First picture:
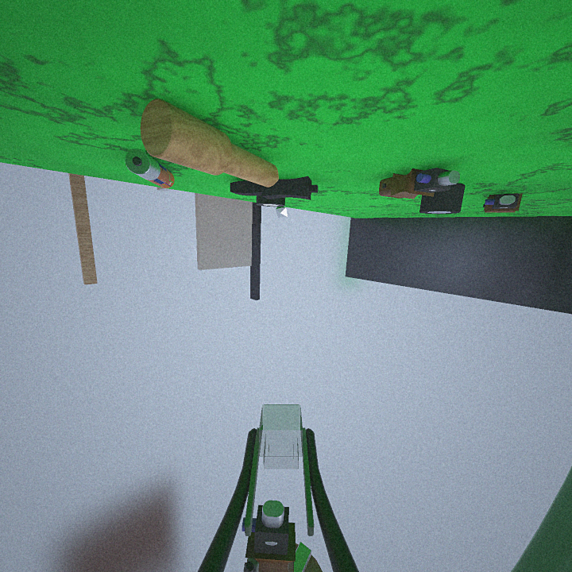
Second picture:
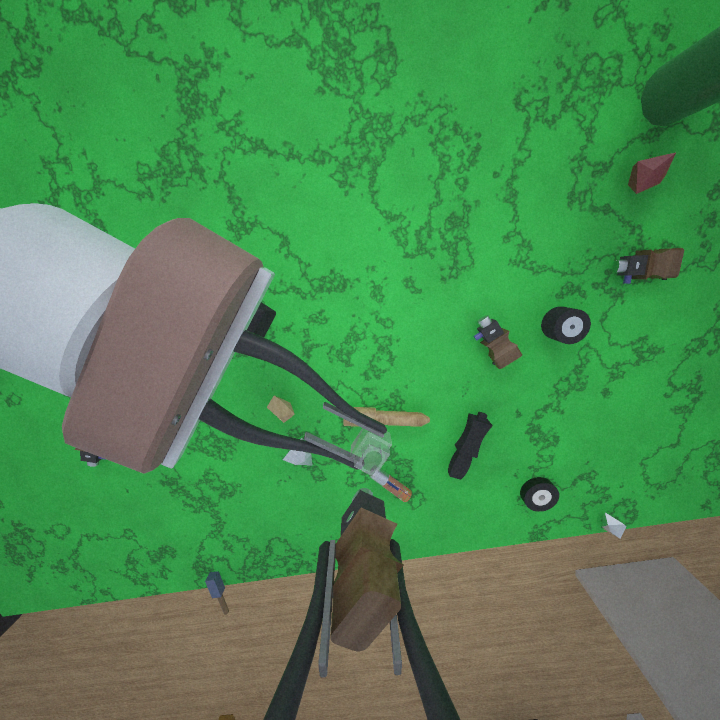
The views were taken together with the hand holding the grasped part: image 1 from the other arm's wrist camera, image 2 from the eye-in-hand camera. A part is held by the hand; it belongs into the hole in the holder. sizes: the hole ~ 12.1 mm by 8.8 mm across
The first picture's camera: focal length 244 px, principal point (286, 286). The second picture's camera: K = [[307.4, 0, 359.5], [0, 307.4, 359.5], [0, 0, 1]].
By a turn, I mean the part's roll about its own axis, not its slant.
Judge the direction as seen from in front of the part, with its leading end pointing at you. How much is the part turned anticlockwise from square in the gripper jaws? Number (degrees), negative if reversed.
31
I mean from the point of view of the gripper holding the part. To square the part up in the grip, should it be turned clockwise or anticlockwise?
anticlockwise
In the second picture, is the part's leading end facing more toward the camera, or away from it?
away
